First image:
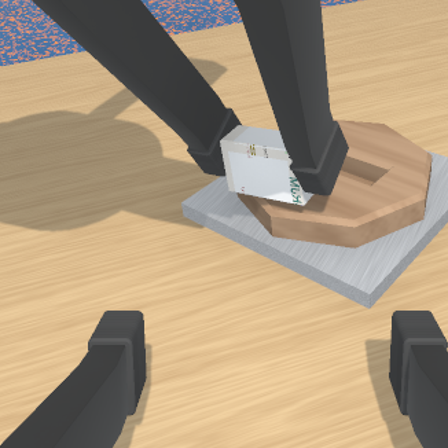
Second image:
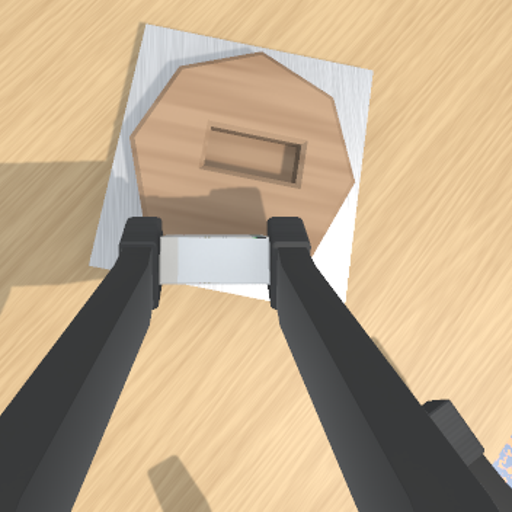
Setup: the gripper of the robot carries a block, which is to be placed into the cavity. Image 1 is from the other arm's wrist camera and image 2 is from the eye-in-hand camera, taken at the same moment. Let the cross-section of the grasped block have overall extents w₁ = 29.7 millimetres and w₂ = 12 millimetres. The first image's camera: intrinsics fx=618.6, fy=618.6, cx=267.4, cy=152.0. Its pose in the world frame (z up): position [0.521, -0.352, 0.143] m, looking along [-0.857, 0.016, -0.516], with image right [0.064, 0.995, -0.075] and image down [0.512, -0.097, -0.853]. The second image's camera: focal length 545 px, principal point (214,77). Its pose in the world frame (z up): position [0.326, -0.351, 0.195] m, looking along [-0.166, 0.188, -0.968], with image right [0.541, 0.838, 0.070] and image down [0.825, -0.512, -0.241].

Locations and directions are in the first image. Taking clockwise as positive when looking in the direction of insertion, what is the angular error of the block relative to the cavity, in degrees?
-11°
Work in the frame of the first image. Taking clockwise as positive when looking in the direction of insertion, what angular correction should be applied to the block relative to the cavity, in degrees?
11°
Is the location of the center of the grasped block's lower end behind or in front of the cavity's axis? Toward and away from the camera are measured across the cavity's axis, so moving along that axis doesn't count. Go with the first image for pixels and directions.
In front
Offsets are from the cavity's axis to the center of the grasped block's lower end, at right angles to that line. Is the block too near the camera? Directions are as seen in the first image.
Yes
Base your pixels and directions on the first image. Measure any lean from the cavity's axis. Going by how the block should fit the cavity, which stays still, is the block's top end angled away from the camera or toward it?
The top end is angled 3 degrees away from the camera.
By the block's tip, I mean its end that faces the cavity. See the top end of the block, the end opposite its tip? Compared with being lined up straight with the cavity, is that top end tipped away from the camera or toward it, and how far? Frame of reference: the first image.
Away from the camera, 3 degrees.
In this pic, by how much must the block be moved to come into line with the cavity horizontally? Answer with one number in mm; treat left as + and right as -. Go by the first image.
-25.9 mm
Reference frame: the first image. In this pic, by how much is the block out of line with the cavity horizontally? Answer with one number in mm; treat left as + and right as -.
+25.9 mm
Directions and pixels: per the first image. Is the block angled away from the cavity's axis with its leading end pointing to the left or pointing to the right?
Right
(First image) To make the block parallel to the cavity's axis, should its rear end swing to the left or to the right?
Right
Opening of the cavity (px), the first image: (344,162)
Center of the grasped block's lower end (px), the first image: (273,189)
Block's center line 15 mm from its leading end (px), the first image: (268,152)
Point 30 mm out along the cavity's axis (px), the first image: (343,90)
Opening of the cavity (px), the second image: (253,154)
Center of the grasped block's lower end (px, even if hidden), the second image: (214,255)
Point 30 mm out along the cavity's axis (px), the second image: (269,142)
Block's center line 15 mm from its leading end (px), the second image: (214,258)
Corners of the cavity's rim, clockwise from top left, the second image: (211,125), (302,144), (296,183), (203,164)
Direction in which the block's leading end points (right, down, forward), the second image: [0.00, 0.26, 0.97]
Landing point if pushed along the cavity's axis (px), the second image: (213,254)
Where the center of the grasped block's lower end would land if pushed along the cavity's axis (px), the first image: (274,198)
